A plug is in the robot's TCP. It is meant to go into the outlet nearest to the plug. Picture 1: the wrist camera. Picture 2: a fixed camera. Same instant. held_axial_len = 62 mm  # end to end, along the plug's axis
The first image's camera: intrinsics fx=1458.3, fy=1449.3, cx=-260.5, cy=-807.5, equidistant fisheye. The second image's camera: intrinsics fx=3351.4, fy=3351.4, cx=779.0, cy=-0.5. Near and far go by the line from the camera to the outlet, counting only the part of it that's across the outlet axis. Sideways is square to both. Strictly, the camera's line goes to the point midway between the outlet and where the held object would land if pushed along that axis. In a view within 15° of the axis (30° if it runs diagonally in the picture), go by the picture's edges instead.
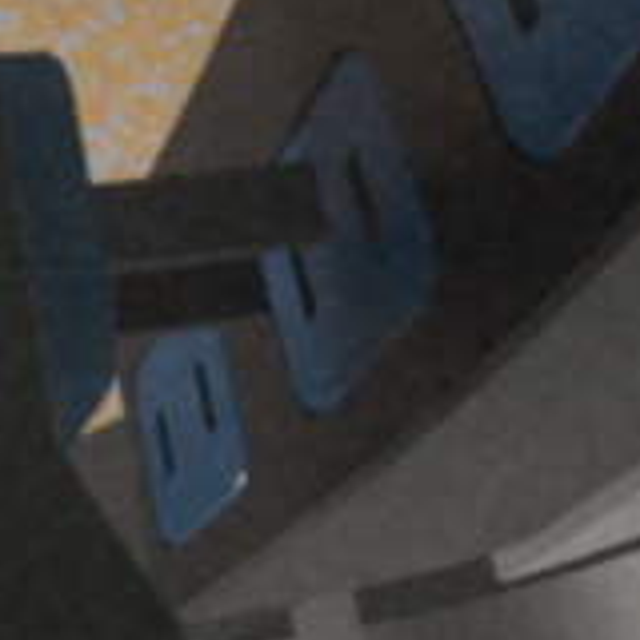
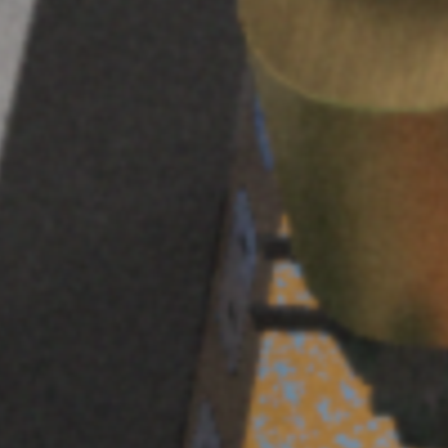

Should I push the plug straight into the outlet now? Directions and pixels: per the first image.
Yes. It's lined up and straight, so guide it straight in.
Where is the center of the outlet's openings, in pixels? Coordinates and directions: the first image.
(331, 240)
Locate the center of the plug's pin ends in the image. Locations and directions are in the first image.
(290, 243)
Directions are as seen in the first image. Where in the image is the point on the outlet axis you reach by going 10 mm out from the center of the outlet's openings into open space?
(195, 260)
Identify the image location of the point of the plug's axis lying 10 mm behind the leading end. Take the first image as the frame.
(152, 261)
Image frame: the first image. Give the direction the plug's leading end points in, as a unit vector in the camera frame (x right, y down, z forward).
[1.00, 0.05, 0.02]
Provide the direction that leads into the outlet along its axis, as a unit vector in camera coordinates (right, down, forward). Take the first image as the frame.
[1.00, 0.05, 0.02]
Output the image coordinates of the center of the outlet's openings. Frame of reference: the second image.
(238, 279)
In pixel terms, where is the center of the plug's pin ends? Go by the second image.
(257, 282)
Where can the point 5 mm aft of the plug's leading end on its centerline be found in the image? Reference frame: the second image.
(288, 283)
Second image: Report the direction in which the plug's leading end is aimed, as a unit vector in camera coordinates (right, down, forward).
[-1.00, -0.05, 0.04]
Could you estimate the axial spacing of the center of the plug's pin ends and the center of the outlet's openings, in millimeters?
3.0
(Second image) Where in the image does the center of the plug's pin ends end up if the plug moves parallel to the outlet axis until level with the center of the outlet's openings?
(238, 281)
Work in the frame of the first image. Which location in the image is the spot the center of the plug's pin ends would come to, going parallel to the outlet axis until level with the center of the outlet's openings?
(330, 236)
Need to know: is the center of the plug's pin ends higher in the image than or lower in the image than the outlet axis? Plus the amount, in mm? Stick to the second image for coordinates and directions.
0.2 mm lower
